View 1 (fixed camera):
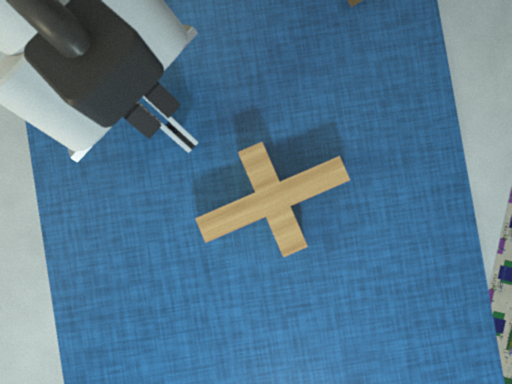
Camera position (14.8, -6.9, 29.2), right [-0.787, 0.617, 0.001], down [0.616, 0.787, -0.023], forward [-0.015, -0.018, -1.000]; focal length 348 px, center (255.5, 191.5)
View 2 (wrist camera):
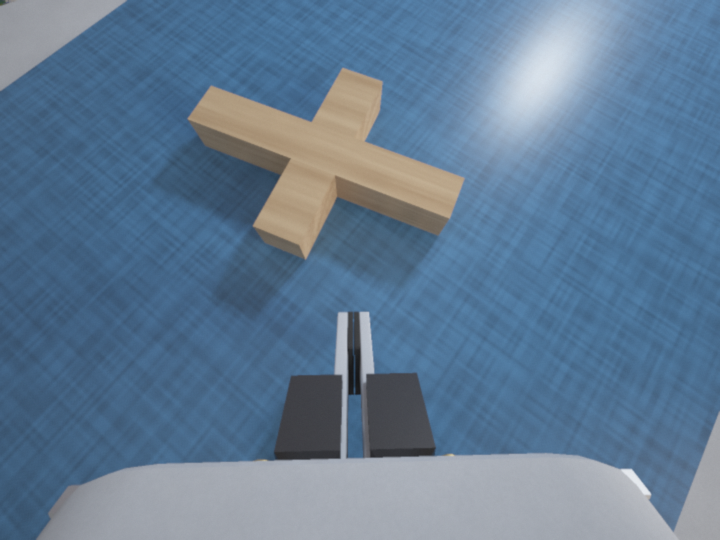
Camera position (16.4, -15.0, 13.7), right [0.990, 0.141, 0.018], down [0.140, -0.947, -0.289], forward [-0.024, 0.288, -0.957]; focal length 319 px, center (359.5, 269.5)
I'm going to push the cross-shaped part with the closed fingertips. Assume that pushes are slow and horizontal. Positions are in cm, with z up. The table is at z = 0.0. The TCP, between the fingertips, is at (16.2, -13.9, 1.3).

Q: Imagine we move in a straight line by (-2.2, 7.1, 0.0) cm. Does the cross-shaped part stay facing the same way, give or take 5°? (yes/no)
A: yes
